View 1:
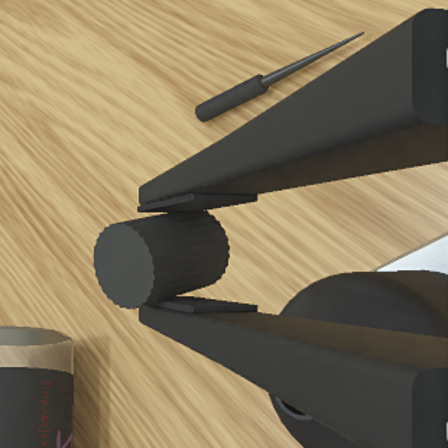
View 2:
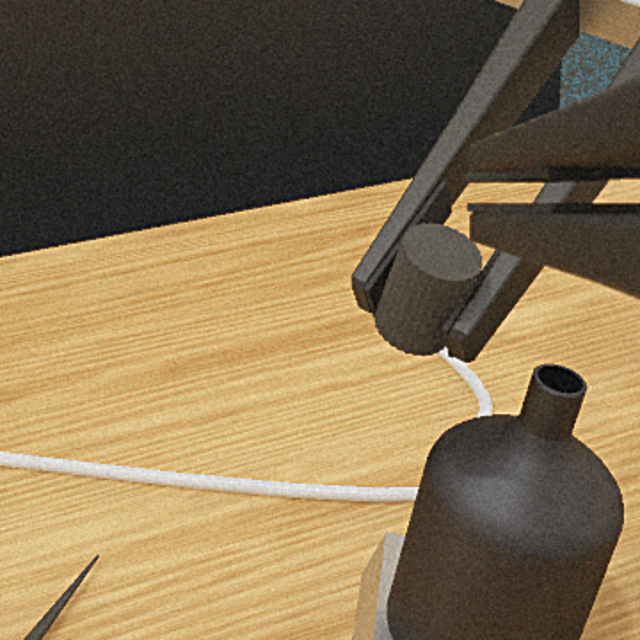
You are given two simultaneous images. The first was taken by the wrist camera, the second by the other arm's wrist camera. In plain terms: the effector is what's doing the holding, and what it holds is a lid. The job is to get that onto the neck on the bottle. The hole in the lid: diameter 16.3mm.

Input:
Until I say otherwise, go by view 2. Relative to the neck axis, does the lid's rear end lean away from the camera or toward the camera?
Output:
Toward
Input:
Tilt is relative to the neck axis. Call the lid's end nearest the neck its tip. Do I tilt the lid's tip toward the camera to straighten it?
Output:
Yes.
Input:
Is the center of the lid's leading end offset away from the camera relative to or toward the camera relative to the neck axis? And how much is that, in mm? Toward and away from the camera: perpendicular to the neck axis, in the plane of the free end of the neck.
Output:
Toward, 10.7 mm
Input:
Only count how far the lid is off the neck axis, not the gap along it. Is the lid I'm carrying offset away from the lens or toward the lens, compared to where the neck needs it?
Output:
It's offset toward the lens.
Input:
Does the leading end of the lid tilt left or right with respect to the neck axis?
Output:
Left
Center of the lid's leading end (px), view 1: (197, 247)
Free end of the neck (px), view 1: (300, 390)
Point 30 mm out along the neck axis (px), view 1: (236, 409)
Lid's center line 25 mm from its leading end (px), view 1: (125, 265)
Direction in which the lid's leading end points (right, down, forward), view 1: [0.76, -0.18, 0.62]
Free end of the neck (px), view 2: (560, 379)
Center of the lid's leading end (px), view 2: (412, 326)
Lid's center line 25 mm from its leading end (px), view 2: (441, 254)
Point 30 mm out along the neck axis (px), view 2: (593, 280)
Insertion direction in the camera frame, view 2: [-0.20, 0.88, 0.42]
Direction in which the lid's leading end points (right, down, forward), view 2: [-0.26, 0.75, 0.61]
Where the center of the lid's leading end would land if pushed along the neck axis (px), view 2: (405, 354)
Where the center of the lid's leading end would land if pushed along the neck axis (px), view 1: (215, 247)
